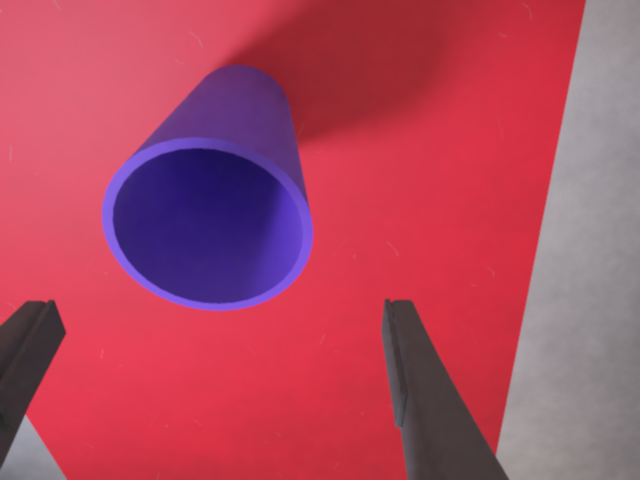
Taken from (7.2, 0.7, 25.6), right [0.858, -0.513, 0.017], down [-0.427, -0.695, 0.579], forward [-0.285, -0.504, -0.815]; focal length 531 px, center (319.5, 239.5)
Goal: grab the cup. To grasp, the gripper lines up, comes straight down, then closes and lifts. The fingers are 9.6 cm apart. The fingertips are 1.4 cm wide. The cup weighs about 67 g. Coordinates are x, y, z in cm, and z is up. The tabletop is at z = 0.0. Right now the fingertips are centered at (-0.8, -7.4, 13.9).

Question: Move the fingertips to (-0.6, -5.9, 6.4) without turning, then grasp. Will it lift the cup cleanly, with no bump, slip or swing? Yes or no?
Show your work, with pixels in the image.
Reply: Open fingertips: (107, 160) and (348, 160)
Their height above the table: 6.4 cm
Way in: clear.
The fingers overlap it by 4.2 cm from their tips.
Width at the pads: 6.8 cm
Once gripped, the pads press on it about 10° from head-on.
Weight: about 67 g
Center of mass: (228, 160), 0.7 cm horizontally from the middle of where it's gripped
The pads can hold that.
Answer: Yes
